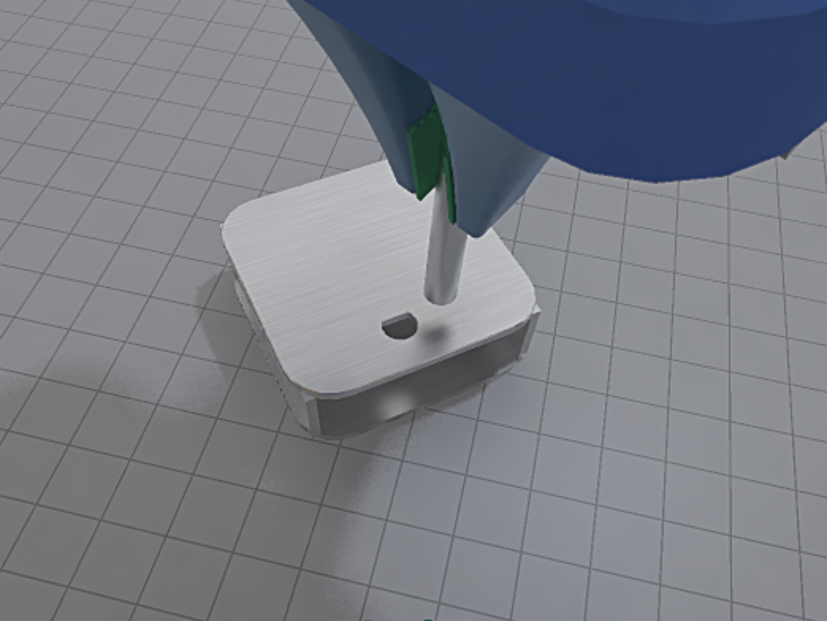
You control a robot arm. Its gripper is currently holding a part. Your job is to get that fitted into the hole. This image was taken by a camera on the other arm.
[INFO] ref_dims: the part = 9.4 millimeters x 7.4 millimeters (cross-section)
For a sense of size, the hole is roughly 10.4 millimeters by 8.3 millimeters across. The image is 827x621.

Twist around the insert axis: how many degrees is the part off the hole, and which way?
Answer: 9°, clockwise
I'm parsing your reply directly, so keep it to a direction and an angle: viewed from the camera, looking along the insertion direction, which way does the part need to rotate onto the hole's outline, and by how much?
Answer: counterclockwise 9°
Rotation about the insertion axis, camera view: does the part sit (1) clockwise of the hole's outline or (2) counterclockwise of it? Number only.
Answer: 1
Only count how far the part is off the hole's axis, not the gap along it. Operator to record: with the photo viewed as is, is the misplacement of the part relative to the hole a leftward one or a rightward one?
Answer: Rightward
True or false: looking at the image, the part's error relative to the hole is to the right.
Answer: True
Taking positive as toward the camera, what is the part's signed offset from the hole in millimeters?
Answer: -5 mm
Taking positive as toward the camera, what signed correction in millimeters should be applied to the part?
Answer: +5 mm
